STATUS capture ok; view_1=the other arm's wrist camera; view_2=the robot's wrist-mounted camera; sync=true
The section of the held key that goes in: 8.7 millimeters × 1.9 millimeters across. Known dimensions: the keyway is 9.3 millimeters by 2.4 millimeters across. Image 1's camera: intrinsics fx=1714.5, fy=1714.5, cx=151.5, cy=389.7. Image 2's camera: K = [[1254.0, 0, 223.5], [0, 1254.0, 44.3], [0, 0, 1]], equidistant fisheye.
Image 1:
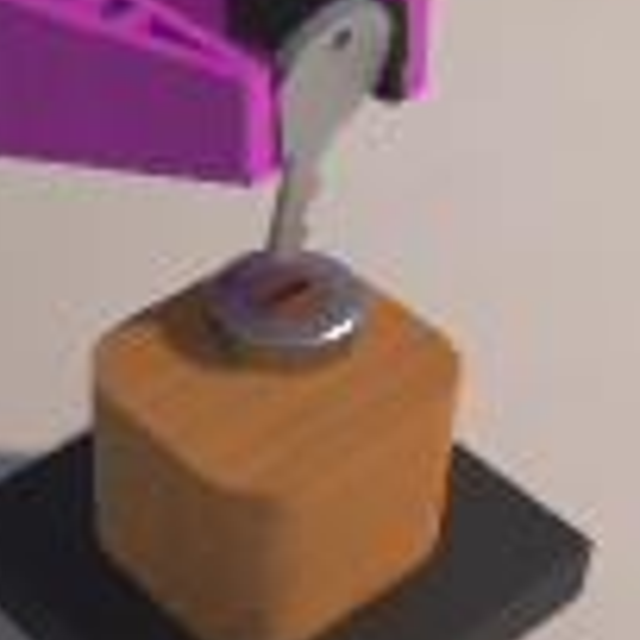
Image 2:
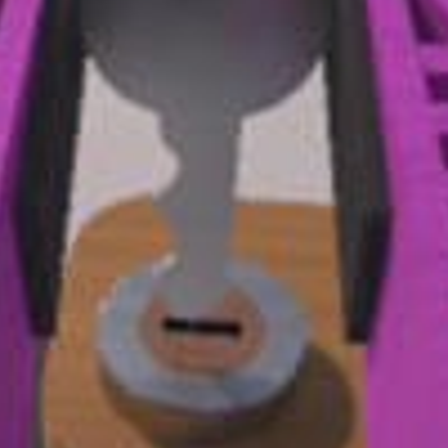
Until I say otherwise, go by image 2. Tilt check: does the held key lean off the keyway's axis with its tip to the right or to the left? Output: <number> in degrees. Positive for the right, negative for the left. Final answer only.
-2
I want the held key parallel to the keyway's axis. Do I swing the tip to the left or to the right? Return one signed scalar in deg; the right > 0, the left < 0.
+2
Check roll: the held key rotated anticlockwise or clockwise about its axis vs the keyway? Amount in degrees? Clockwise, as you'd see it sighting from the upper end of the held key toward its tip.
4° anticlockwise
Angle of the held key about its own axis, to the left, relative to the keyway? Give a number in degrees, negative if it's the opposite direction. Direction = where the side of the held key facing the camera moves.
-4
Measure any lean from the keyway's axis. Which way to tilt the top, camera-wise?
Toward the camera.
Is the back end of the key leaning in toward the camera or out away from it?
away
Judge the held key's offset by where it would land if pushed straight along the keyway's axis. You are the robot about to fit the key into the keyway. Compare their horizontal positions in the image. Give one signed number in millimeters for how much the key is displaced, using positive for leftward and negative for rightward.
+2.0 mm
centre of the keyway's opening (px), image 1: (286, 292)
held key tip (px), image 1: (286, 257)
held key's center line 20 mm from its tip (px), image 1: (305, 166)
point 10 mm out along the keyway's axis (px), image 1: (289, 243)
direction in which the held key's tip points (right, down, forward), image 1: [-0.08, 0.63, 0.77]
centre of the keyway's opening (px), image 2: (202, 327)
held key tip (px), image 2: (184, 313)
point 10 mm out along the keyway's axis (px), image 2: (204, 268)
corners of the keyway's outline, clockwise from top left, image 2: (163, 316), (243, 322), (242, 338), (161, 332)
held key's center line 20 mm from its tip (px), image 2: (195, 161)
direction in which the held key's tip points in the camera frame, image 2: [-0.07, 0.89, 0.45]
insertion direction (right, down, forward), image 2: [-0.04, 0.80, 0.59]
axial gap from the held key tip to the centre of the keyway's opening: 4.9 mm
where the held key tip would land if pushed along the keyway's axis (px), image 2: (183, 341)
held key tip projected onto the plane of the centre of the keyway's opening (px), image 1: (284, 281)
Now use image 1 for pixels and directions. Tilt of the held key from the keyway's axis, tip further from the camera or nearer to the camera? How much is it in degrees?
8° further
